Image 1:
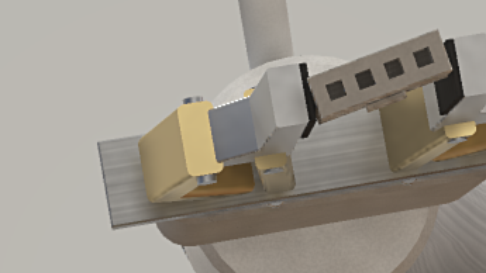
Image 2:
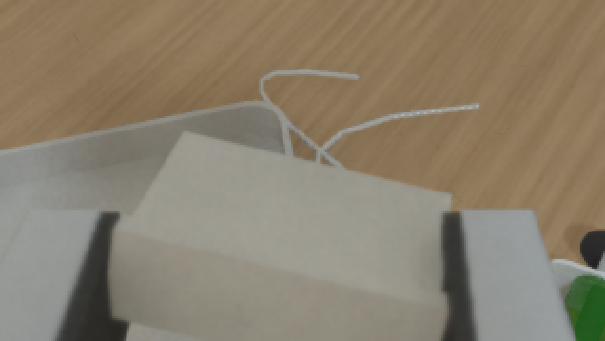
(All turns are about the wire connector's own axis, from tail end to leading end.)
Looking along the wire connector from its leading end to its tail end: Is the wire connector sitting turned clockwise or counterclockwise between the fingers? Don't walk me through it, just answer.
counterclockwise

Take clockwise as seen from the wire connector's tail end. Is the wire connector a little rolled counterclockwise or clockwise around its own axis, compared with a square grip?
clockwise

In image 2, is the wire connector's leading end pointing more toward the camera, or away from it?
away

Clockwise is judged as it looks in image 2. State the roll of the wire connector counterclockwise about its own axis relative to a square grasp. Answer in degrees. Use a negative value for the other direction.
-10.8
